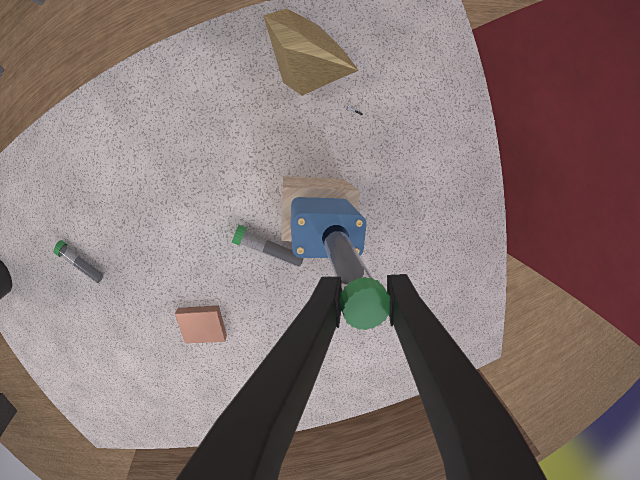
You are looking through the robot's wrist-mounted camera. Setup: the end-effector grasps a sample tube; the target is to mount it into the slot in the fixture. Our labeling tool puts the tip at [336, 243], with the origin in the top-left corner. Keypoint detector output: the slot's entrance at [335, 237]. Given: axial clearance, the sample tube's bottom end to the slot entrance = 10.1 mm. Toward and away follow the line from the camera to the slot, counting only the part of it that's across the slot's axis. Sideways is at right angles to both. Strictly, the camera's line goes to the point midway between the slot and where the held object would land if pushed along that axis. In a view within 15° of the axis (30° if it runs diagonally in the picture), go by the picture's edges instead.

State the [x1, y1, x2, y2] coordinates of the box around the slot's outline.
[322, 224, 348, 250]
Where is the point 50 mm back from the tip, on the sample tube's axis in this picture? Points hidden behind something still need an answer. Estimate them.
[353, 277]
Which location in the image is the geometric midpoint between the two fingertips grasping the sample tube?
[364, 289]
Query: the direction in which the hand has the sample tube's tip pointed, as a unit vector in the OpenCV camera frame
[-0.11, -0.34, 0.94]
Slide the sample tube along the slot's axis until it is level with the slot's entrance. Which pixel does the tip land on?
[334, 238]
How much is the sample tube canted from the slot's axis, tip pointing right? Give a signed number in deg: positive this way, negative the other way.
+0.3
